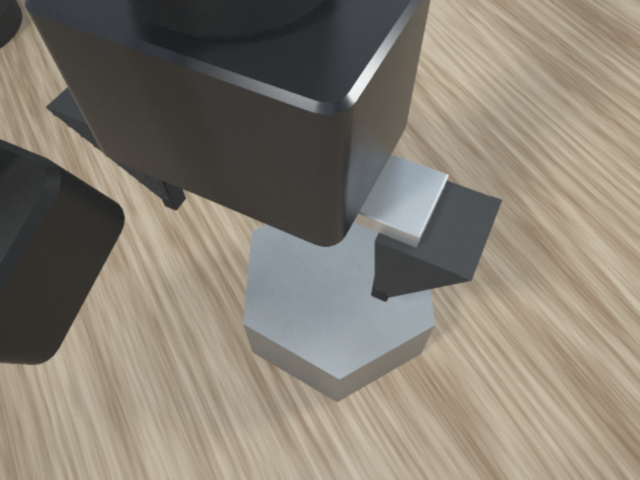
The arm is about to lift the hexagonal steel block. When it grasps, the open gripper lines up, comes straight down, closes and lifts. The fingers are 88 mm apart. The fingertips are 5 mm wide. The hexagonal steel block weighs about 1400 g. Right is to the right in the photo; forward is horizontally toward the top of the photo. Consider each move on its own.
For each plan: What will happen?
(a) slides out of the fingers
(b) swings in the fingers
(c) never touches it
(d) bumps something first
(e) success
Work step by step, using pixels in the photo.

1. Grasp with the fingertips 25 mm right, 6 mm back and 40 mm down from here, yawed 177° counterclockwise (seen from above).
Open fingertips: (253, 260) and (421, 344)
Their height above the table: 12 mm
Way in: a finger hits the hexagonal steel block at (434, 320).
Answer: d

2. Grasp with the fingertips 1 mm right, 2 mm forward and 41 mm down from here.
Open fingertips: (203, 250) and (368, 324)
Their height above the table: 12 mm
Way in: a finger hits the hexagonal steel block at (370, 311).
Answer: d
